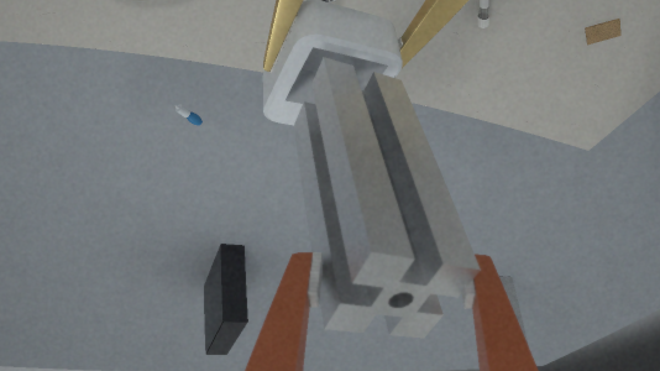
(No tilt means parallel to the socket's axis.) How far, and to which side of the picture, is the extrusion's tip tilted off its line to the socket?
4.3° to the left
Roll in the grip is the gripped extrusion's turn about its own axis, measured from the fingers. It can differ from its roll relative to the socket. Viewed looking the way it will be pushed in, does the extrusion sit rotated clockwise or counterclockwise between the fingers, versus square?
clockwise
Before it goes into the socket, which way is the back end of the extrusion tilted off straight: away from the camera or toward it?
The back end is tilted 15.6° toward the camera.
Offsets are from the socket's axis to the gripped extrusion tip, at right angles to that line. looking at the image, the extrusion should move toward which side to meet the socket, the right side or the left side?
the left side
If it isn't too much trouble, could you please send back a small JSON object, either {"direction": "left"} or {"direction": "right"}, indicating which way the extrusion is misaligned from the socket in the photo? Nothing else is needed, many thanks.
{"direction": "right"}
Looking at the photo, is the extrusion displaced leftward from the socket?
No
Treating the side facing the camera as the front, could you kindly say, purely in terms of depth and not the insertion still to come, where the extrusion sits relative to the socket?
In front of it
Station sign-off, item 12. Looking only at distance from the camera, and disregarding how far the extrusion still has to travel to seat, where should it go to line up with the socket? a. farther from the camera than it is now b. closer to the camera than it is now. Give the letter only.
a
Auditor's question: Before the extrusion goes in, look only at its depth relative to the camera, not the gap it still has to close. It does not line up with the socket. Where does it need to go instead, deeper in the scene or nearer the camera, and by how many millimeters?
Deeper in the scene, 5.5 mm
